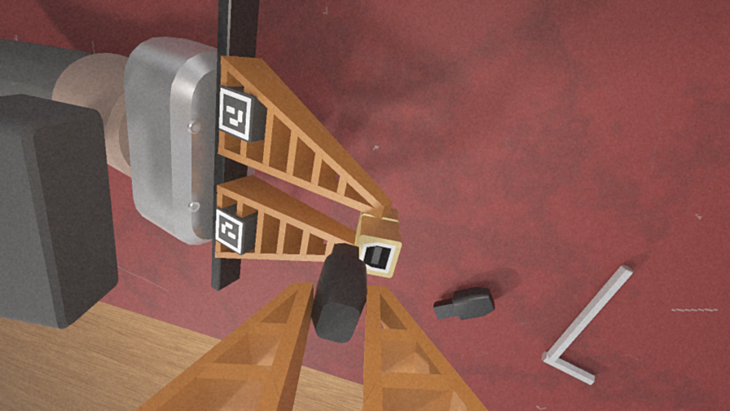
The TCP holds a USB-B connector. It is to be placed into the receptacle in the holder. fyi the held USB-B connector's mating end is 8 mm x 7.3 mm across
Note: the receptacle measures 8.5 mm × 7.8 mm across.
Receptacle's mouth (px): (376, 256)
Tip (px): (343, 254)
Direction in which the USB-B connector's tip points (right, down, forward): [-0.01, -0.35, 0.94]
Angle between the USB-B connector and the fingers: 5°
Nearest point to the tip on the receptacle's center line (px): (376, 267)
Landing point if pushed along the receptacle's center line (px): (344, 244)
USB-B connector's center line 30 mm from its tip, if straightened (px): (332, 330)
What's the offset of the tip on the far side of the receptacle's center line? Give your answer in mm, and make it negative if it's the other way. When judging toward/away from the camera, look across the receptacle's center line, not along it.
-4
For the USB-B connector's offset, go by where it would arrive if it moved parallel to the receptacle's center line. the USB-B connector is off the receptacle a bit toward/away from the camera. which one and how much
toward, 4 mm
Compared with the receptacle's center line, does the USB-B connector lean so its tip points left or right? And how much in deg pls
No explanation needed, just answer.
Left, 2°
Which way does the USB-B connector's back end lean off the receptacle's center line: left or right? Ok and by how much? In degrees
Right, 2°
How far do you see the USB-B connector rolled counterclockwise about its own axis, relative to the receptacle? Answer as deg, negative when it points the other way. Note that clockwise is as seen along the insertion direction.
-6
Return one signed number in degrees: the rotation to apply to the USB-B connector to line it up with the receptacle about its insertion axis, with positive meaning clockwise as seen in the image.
-6
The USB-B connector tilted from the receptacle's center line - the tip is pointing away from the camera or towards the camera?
Away
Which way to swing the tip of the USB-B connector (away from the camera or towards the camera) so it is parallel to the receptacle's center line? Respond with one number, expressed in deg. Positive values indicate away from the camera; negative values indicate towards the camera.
-5
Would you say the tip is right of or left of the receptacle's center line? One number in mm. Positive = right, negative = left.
-10
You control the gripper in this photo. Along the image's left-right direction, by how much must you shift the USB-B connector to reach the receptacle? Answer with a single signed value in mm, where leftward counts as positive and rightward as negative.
-10 mm
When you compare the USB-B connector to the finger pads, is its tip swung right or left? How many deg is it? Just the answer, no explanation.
Left, 2°
